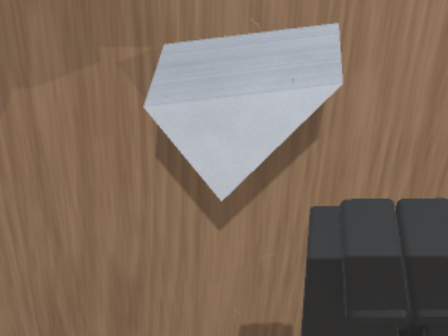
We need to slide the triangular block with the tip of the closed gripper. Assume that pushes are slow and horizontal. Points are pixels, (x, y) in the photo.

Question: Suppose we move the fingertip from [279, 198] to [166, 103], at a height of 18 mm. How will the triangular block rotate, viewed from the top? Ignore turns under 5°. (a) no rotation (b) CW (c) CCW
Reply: b
